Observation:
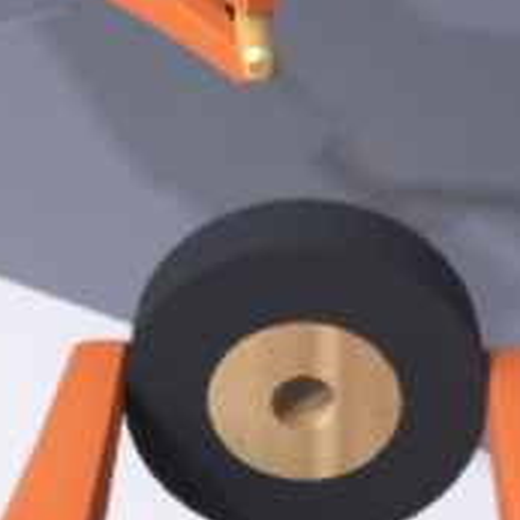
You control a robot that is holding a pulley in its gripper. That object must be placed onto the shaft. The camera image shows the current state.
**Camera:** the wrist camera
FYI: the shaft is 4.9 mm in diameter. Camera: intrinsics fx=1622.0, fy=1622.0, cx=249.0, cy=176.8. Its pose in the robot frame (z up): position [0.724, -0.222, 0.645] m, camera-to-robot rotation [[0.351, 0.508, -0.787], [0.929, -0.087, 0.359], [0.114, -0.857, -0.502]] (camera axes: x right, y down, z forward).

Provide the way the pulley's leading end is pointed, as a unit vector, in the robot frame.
[-0.92, 0.39, -0.03]

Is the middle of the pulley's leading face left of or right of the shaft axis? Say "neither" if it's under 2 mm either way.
neither

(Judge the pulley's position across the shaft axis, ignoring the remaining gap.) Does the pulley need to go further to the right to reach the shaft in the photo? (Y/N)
N

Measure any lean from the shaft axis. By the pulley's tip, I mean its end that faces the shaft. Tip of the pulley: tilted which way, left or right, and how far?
5° to the right

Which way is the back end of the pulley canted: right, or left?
It's canted left.

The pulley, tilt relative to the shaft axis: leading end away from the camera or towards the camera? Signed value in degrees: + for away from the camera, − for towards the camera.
2

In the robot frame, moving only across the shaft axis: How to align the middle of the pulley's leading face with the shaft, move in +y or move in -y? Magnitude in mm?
-y, 0.4 mm

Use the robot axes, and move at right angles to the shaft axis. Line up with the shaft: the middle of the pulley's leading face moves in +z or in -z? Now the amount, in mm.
-z, 1.4 mm

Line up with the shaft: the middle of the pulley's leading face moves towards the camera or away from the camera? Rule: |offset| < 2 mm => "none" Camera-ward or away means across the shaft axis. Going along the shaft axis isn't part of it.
none

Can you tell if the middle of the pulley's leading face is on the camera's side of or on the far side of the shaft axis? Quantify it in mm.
camera's side, 1.3 mm

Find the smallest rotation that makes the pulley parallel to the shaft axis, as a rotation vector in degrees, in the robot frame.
[0, 1, 6]

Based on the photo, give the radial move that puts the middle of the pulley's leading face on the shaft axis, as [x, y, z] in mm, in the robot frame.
[-0.1, -0.4, -1.4]

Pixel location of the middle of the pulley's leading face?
[305, 346]

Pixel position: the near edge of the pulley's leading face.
[284, 195]

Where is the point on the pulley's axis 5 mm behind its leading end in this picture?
[304, 374]

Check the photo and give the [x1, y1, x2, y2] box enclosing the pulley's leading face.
[133, 195, 479, 482]

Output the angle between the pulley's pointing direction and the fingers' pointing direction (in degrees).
0°

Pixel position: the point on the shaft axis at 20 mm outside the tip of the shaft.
[268, 134]

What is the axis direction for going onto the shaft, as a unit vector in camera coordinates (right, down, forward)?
[-0.06, -0.49, 0.87]

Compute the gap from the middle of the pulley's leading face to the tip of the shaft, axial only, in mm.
69.0 mm

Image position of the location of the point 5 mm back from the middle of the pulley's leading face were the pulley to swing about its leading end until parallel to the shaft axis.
[309, 375]

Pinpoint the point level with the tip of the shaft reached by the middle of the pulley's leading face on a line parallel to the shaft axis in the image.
[263, 58]

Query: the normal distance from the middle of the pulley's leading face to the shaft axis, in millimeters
1.5 mm
